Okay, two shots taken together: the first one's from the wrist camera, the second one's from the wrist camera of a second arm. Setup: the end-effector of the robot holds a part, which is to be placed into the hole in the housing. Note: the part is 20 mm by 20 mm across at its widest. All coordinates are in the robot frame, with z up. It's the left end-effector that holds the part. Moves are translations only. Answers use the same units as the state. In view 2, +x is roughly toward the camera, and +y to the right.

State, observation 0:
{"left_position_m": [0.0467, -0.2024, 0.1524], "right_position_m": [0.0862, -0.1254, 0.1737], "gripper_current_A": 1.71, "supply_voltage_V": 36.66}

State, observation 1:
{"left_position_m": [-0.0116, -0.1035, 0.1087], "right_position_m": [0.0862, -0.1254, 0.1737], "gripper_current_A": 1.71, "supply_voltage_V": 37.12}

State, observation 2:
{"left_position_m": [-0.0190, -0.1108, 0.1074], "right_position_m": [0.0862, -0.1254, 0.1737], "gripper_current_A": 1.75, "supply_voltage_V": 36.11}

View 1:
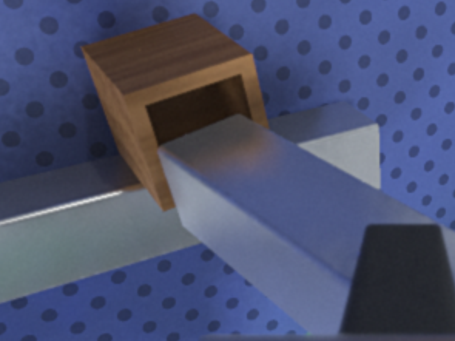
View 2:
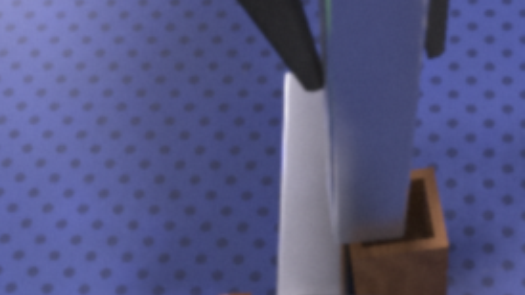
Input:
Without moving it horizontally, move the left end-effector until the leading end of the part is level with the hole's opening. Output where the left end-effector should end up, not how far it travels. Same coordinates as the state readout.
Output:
[-0.0190, -0.1108, 0.1057]
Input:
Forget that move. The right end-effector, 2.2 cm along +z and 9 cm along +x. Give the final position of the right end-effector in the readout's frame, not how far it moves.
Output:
[0.1762, -0.1254, 0.1957]
